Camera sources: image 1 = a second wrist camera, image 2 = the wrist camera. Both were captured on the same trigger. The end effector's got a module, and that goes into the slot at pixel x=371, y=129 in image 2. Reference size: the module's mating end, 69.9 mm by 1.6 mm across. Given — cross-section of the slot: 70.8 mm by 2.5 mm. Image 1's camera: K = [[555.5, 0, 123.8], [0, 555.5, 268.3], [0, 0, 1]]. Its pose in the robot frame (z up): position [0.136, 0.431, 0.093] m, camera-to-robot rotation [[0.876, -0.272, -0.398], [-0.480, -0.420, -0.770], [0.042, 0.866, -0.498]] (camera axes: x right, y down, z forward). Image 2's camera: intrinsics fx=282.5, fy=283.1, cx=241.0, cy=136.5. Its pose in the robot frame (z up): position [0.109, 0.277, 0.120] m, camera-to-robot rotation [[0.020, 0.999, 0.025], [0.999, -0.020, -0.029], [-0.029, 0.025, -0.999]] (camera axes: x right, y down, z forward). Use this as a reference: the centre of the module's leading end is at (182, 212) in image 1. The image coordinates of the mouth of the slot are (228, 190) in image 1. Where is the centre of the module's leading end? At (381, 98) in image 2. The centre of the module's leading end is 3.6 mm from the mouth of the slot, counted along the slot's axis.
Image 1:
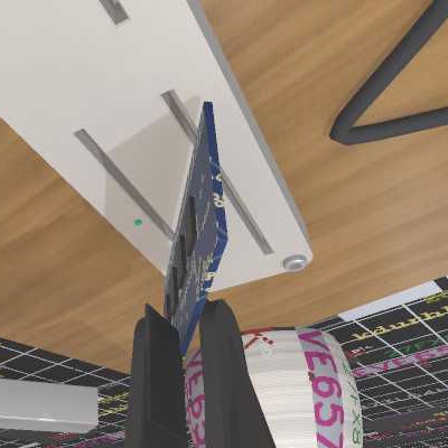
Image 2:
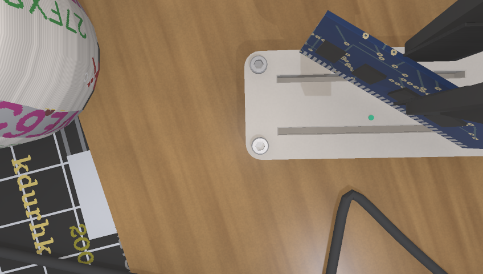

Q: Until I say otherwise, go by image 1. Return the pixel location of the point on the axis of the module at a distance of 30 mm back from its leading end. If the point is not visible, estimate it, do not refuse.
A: (190, 324)
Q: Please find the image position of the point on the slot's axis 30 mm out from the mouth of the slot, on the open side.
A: (247, 302)
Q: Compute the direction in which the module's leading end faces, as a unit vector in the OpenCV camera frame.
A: [0.00, -0.86, 0.52]
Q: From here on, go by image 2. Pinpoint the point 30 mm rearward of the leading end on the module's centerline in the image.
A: (439, 82)
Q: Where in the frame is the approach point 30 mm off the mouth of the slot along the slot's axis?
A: (417, 129)
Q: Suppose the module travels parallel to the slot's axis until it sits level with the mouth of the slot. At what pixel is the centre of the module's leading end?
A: (377, 99)
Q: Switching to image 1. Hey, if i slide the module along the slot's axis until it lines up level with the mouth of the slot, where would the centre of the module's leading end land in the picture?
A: (181, 200)
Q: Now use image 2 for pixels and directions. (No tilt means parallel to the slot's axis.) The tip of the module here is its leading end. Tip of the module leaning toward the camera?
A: Yes
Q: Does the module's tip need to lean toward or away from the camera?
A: It needs to lean away from the camera.
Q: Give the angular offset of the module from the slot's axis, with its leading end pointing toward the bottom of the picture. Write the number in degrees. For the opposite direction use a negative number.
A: 1.4
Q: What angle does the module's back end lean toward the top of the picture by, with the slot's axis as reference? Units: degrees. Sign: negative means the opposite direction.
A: 1.4
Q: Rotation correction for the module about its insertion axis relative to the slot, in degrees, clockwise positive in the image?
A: -31.4
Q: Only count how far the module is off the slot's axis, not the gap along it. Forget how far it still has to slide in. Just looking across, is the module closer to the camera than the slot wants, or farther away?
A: farther away
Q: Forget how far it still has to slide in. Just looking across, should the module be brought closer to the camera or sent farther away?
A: closer
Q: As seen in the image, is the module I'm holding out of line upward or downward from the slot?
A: upward
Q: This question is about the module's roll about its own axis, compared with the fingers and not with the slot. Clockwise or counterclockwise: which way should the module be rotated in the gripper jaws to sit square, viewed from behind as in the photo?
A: Counterclockwise
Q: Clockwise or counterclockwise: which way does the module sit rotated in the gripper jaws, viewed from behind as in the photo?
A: Clockwise
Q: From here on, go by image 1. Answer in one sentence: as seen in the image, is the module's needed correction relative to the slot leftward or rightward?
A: Its needed correction is rightward.
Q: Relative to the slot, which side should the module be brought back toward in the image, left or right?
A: Right
